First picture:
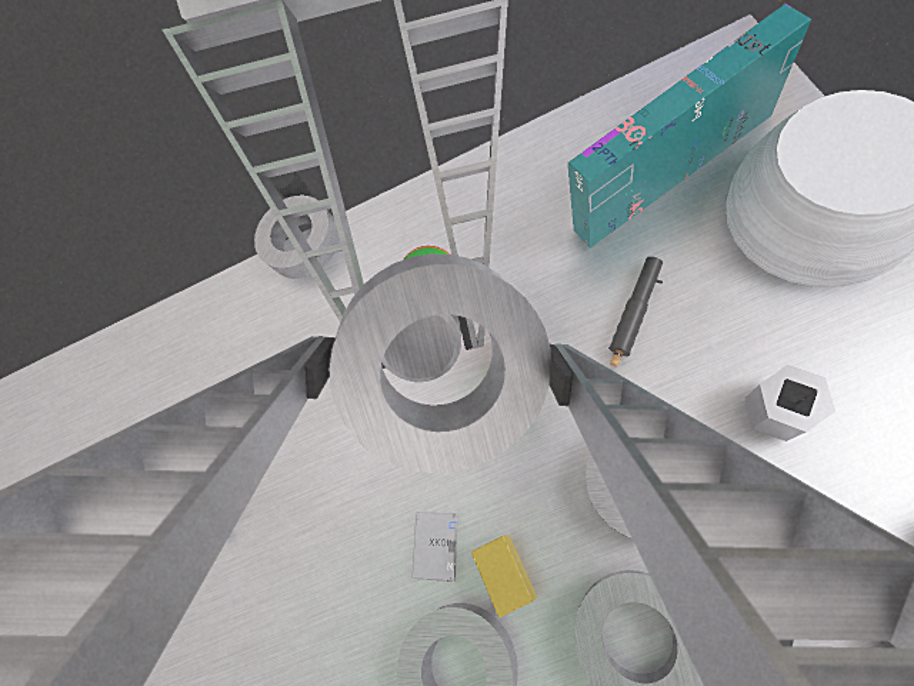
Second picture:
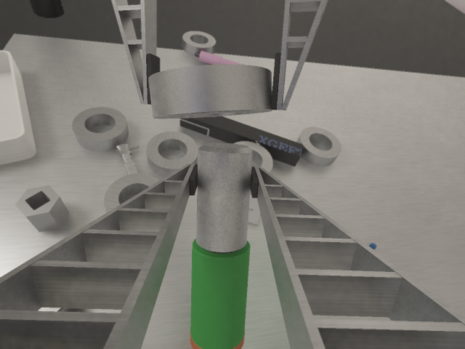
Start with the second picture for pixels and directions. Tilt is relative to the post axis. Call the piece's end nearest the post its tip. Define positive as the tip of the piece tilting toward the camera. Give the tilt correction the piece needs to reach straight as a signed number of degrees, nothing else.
-2

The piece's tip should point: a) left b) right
a

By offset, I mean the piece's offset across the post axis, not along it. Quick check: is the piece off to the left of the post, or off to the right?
It's off to the left.
